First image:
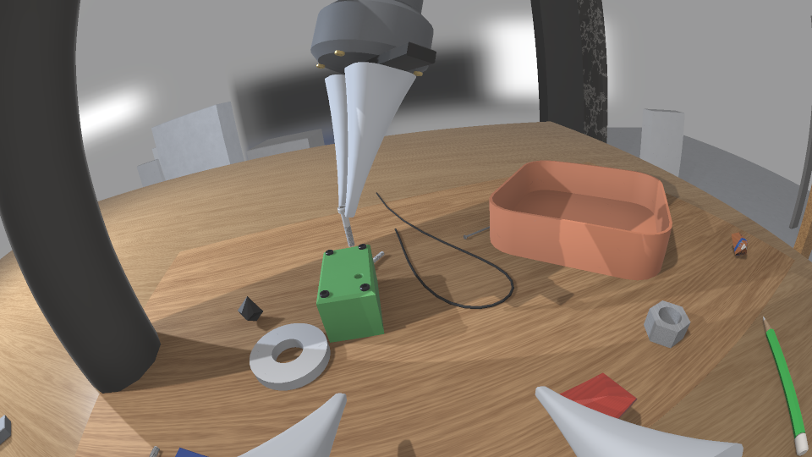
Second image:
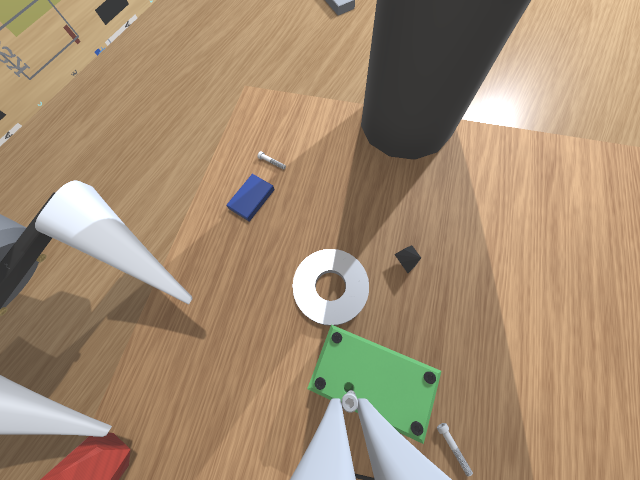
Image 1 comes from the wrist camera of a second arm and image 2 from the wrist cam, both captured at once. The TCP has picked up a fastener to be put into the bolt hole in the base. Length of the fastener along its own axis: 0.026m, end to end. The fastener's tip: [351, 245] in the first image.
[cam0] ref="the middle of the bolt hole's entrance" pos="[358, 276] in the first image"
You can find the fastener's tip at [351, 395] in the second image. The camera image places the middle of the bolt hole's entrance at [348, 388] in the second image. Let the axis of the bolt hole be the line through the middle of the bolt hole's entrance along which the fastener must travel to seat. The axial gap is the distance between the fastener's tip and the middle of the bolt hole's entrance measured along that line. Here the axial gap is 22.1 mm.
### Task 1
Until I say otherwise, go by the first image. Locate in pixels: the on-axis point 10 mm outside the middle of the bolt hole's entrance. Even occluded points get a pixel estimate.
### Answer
[355, 262]
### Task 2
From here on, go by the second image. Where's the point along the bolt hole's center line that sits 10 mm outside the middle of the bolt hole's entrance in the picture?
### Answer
[349, 391]
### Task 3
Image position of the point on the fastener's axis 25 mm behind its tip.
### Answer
[349, 402]
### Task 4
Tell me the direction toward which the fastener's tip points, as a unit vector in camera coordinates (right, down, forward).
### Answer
[0.15, 0.38, 0.91]
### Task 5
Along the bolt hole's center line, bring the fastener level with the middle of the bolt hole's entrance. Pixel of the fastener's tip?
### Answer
[348, 388]
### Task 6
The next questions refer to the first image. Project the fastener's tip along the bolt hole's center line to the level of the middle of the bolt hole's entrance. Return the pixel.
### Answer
[358, 275]
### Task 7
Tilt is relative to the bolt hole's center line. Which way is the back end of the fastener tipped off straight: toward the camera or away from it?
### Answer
The back end is tipped toward the camera.
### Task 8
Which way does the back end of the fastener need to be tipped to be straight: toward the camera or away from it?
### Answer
The back end needs to be tipped away from the camera.
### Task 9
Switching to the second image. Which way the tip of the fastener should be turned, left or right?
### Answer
It should be turned to the left.
